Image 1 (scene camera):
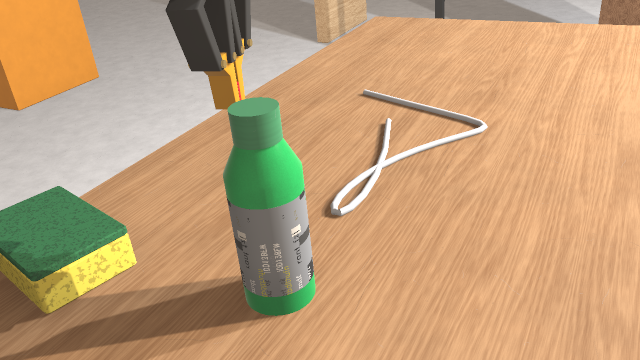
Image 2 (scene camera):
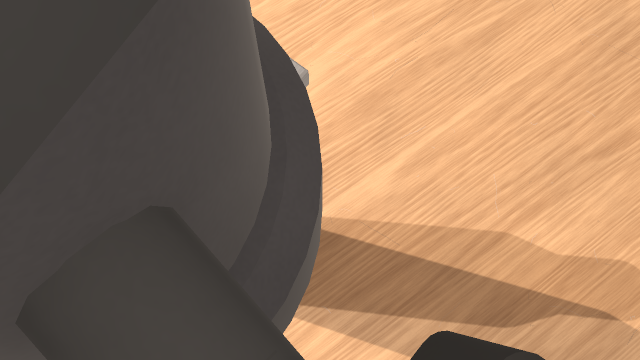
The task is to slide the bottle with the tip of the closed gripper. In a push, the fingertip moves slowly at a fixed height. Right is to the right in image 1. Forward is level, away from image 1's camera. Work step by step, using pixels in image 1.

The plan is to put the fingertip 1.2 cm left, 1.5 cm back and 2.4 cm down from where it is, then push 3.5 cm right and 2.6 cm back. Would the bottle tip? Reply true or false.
Center of mass: (270, 219)
Path: (213, 152) to (266, 168)
The push is 9.1 cm up, and the edge of the base is 2.3 cm past the center of mass.
Tipping takes table friction over about 0.3, and most tables have more.
Answer: true
